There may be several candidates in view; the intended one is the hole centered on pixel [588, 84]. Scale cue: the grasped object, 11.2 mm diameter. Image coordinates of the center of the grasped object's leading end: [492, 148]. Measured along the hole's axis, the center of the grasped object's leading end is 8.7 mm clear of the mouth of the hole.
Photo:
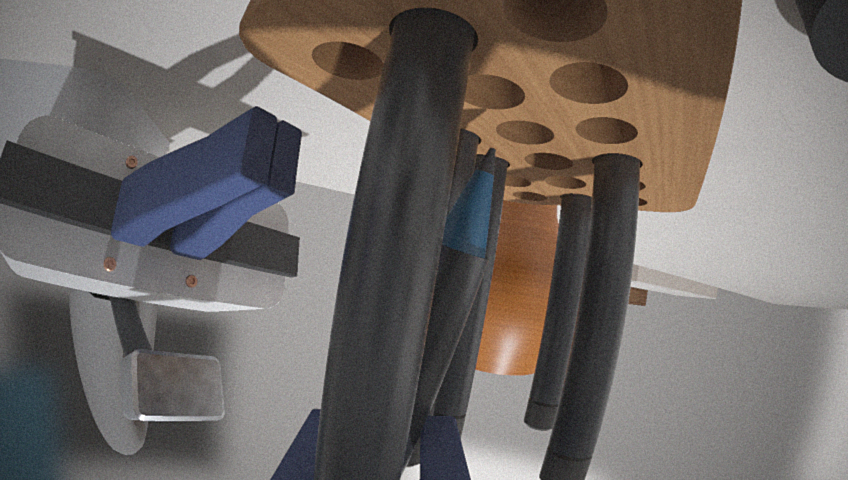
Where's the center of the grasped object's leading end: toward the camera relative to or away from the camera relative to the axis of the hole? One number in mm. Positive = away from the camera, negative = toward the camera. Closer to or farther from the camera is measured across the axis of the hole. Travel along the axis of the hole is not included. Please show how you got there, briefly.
Leading end at [492, 148], hole at [588, 84]
Gap along the axis ≈ 8.7 mm
Pushed straight in, it lands at [498, 104]
Its miss has a component of 29.6 px away from the camera
Scale that way ≈ 2.87 px/mm
Offset = 29.6 / 2.87 = 10.3 mm
Answer: +10.3

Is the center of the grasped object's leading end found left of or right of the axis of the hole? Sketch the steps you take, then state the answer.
Leading end at [492, 148], hole at [588, 84]
Gap along the axis ≈ 8.7 mm
Pushed straight in, it lands at [498, 104]
Its miss has a component of 89.0 px left
Scale that way ≈ 5.95 px/mm
Offset = 89.0 / 5.95 = 15.0 mm
Answer: Left

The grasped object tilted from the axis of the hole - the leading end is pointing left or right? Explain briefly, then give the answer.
Leading end at [492, 148]
30 mm back along its center line: [436, 310]
If it were straight, that would be at [466, 322]
The difference has a component of 34.2 px left
At about 5.77 px/mm, that's 34.2 / 5.77 = 5.9 mm
Its back end leans asin(5.9 / 30) = 11° that way, so its leading end points right
Answer: Right

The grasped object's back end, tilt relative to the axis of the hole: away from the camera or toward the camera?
Away

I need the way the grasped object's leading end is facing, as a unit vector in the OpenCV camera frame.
[0.33, -0.94, -0.07]

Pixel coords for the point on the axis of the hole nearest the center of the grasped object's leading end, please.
[587, 135]
